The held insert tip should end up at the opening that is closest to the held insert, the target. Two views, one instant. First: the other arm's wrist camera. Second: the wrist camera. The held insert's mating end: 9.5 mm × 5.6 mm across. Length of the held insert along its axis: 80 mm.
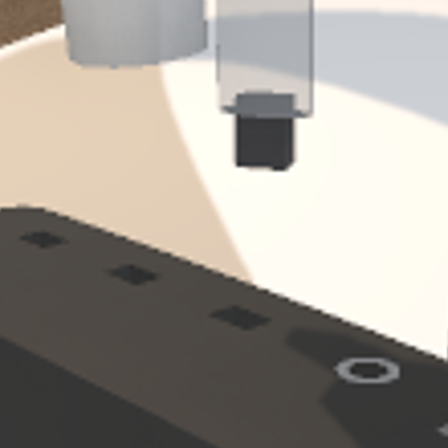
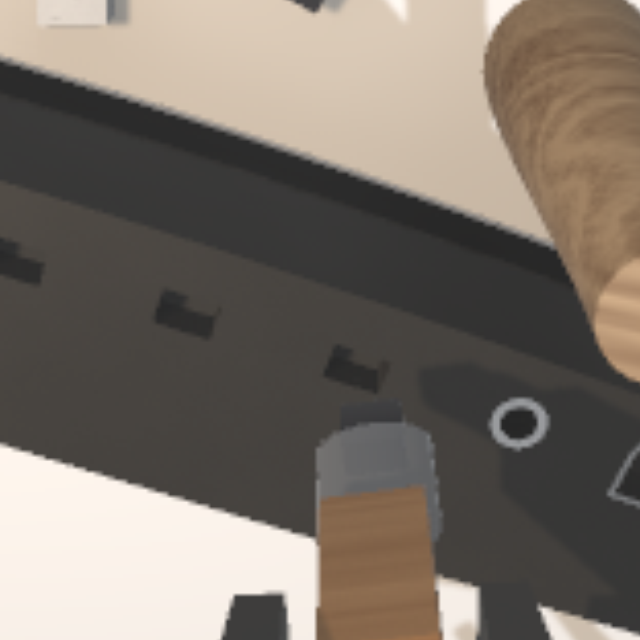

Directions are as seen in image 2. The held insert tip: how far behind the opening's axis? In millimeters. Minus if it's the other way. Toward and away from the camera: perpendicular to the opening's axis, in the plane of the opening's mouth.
-5.7
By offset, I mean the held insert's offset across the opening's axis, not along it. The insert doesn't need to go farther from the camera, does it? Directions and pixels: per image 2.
Yes, it does.
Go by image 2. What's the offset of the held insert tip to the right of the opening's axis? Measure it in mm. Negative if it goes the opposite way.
2.4
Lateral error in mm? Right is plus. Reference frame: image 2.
2.4 mm
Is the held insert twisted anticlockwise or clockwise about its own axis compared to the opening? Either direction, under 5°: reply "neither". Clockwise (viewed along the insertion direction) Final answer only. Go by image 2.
Anticlockwise
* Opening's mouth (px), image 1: (240, 317)
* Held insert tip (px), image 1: (265, 165)
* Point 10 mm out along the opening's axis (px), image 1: (240, 266)
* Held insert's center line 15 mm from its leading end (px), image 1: (264, 84)
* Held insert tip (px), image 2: (372, 416)
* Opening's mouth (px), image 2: (357, 369)
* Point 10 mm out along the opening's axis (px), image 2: (357, 395)
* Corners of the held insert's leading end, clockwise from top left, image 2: (342, 405), (398, 397), (402, 426), (347, 434)
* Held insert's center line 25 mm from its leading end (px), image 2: (376, 499)
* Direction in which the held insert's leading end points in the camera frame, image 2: [-0.06, -0.55, 0.83]
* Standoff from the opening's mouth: 28.0 mm
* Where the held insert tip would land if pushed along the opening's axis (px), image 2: (369, 340)
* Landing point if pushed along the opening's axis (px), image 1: (265, 309)
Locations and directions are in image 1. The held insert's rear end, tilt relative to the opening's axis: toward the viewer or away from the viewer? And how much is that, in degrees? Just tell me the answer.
0°
